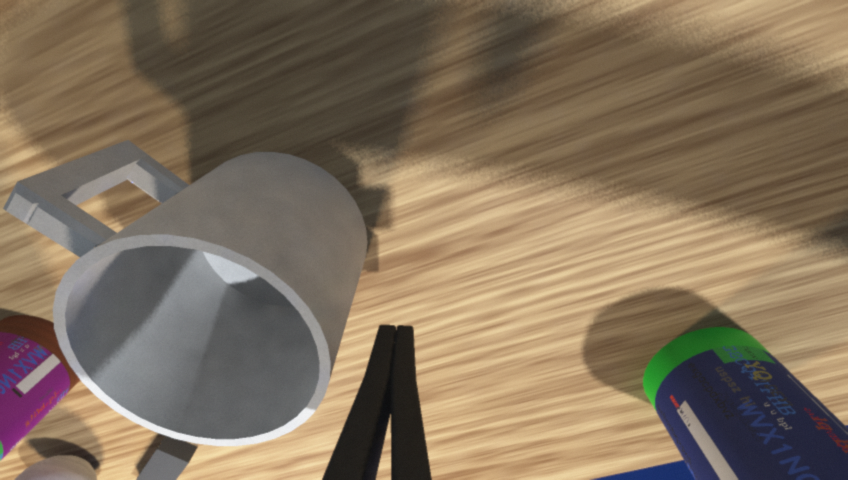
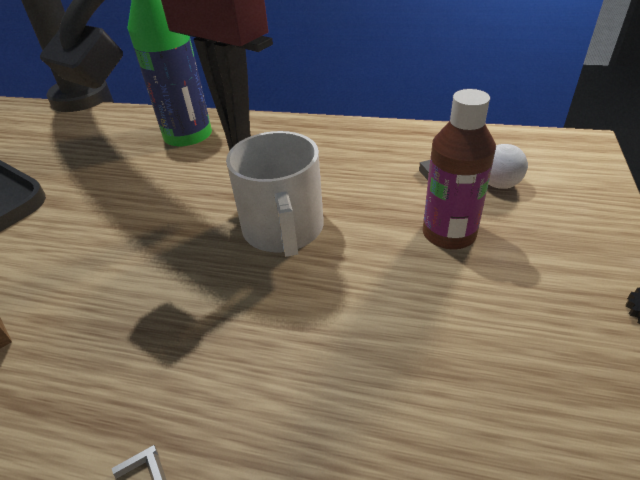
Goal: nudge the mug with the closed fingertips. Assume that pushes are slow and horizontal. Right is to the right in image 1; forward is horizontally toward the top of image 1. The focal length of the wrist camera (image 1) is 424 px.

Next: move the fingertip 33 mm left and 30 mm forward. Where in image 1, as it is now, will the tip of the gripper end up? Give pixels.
(303, 281)

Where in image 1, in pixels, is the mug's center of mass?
(242, 265)

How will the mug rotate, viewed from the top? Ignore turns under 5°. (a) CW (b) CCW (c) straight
b
